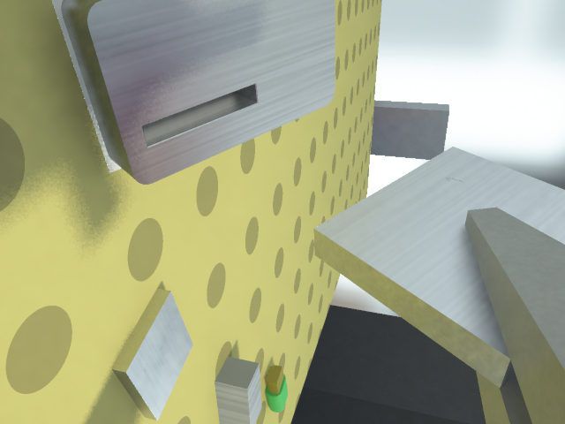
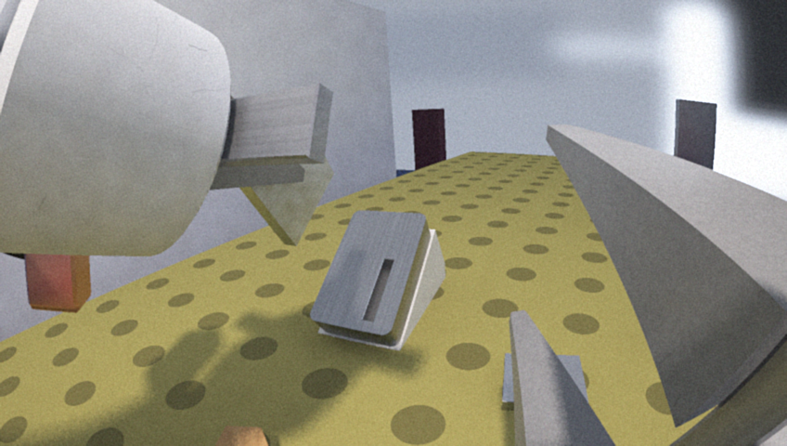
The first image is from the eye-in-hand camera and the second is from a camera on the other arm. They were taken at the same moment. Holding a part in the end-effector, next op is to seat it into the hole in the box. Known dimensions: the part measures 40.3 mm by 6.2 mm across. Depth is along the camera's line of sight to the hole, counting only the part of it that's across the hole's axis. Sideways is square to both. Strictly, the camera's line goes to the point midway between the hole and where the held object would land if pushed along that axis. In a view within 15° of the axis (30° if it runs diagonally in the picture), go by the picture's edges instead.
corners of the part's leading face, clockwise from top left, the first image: (313, 227), (452, 146), (448, 170), (313, 254)
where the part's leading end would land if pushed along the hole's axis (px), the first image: (192, 95)
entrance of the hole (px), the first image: (204, 113)
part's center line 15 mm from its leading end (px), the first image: (455, 230)
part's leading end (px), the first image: (388, 195)
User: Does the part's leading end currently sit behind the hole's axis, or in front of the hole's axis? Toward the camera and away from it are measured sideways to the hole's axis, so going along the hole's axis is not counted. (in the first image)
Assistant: in front
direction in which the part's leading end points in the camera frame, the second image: [0.27, 0.61, 0.74]
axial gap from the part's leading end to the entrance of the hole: 74 mm
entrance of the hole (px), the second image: (378, 288)
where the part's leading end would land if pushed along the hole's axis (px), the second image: (366, 291)
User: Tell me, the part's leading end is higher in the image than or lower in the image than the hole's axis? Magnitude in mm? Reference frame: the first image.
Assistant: higher, 3 mm
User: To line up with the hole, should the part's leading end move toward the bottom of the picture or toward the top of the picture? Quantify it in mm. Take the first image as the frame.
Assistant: down, 3 mm
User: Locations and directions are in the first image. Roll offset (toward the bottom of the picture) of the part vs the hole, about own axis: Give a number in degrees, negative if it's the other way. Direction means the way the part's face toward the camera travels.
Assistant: 0
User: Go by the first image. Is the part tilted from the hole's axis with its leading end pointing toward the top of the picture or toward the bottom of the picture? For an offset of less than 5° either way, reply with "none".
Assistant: none
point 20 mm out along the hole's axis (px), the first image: (243, 134)
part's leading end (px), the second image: (310, 207)
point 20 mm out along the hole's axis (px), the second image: (367, 270)
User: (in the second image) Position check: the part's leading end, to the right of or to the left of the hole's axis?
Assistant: left
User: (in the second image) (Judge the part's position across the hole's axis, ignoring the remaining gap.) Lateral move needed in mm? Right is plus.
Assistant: 7 mm
